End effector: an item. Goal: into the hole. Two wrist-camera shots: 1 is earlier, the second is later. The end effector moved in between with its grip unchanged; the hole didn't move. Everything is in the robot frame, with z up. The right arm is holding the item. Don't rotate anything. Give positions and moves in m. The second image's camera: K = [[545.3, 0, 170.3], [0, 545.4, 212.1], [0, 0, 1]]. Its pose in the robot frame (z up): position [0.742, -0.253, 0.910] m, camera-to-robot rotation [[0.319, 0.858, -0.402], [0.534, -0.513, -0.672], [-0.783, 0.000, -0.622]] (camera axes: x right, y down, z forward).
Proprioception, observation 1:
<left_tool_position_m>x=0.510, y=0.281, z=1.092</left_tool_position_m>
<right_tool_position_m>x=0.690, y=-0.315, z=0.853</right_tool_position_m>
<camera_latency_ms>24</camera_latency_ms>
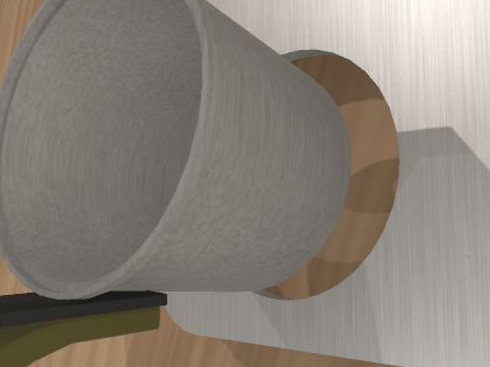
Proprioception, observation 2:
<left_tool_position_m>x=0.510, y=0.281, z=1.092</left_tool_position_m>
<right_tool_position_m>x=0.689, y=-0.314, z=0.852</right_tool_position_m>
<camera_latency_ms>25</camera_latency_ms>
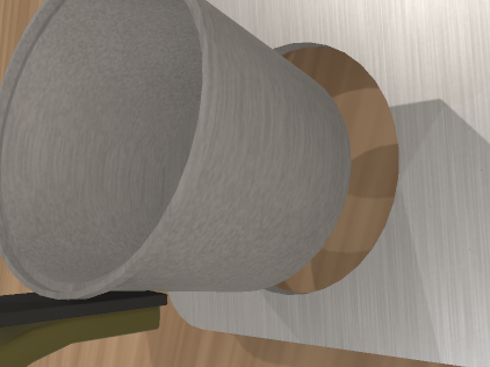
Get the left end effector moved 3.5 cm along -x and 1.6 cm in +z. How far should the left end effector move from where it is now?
x=-0.035, y=0.000, z=0.016
